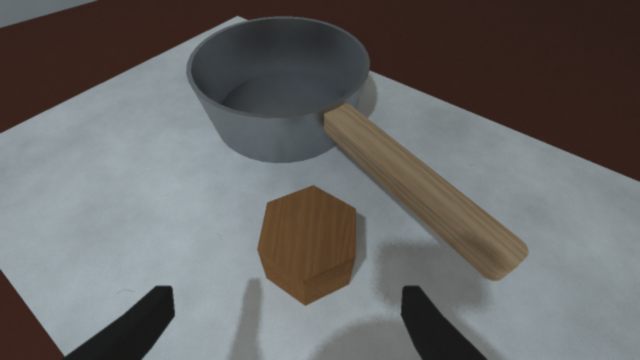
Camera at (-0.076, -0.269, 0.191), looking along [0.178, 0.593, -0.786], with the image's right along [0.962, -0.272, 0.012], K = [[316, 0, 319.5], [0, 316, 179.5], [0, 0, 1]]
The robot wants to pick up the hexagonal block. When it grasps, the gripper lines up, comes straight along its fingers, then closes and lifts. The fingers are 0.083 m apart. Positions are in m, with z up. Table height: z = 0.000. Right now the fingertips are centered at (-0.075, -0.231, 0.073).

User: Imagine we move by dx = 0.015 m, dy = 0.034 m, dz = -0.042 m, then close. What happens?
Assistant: It's held firmly, and lifts cleanly.

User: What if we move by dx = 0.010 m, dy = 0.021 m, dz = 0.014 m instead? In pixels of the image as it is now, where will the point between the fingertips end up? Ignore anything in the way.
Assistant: (300, 228)

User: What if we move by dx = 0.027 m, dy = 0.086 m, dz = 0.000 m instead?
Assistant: (303, 131)
